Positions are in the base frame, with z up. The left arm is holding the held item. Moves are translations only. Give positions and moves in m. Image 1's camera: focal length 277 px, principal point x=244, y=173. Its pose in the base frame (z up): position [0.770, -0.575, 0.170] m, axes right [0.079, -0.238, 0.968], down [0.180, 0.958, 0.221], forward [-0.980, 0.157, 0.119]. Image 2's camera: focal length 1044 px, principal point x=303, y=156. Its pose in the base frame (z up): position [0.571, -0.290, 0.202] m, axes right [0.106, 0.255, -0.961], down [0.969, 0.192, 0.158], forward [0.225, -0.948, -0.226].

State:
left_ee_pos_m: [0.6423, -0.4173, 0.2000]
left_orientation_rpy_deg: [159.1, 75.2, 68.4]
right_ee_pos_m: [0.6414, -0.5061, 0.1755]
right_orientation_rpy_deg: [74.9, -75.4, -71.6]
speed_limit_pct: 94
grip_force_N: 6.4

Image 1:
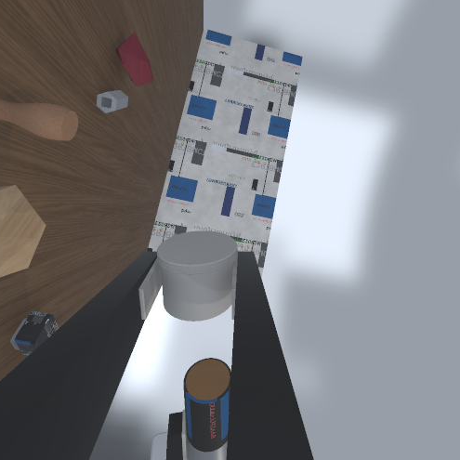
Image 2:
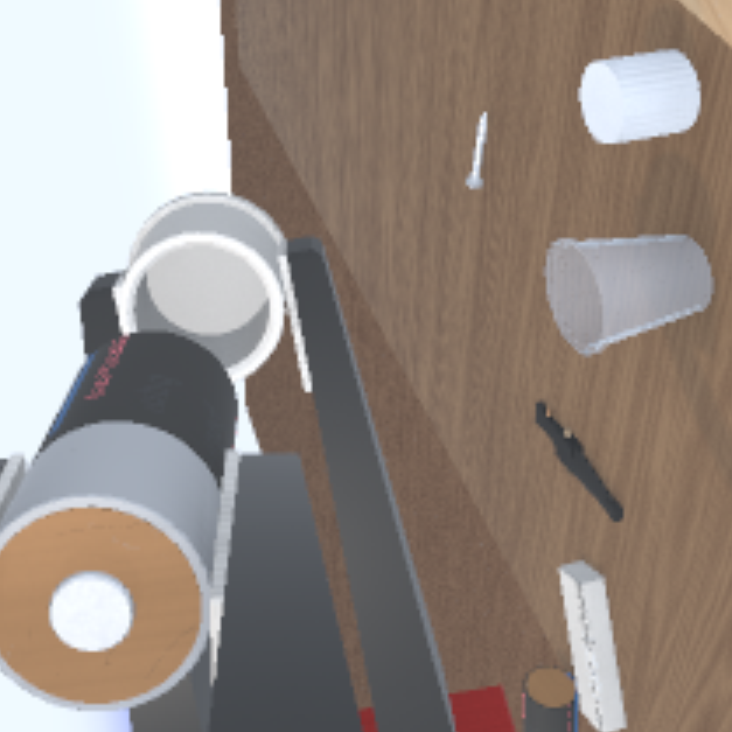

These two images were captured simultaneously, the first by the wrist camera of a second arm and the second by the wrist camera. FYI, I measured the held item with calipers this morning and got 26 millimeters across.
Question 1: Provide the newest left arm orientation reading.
[159.1, 75.2, 68.4]
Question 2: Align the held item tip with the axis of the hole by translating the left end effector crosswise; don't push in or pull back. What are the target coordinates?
[0.6469, -0.4167, 0.1974]
